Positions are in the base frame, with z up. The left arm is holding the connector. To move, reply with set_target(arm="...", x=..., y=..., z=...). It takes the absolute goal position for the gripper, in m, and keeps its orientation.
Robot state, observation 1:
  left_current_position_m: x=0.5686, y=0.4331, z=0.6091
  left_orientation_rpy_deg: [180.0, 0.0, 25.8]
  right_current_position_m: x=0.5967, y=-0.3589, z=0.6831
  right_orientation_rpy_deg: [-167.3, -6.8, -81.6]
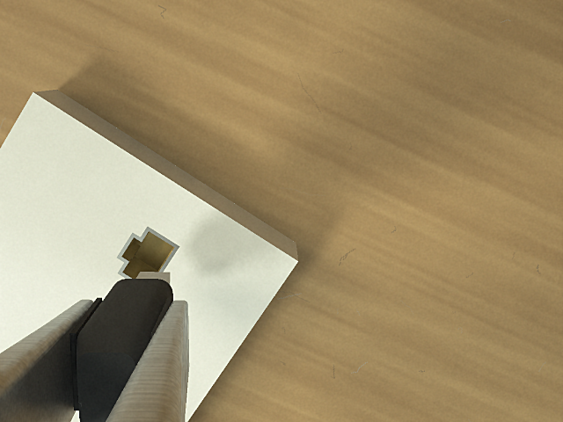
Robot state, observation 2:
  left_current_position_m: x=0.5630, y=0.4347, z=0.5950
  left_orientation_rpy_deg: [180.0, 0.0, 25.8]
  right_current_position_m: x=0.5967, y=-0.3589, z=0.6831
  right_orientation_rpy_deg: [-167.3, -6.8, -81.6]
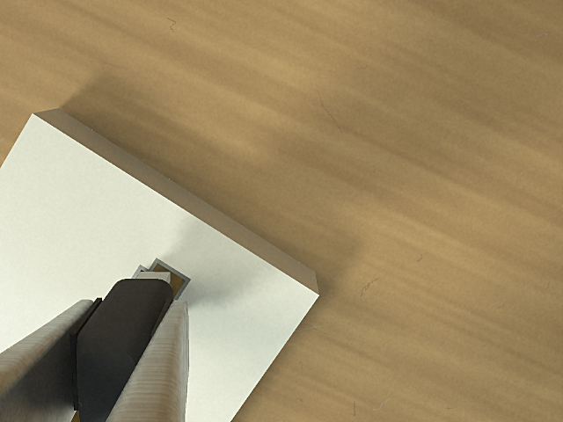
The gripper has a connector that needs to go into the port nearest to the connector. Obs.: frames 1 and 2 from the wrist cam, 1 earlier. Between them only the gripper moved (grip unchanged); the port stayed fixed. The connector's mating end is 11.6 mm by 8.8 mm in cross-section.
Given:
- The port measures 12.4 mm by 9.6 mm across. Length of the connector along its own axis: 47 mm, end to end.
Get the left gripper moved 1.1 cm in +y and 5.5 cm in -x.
set_target(arm="left", x=0.5080, y=0.4457, z=0.5950)
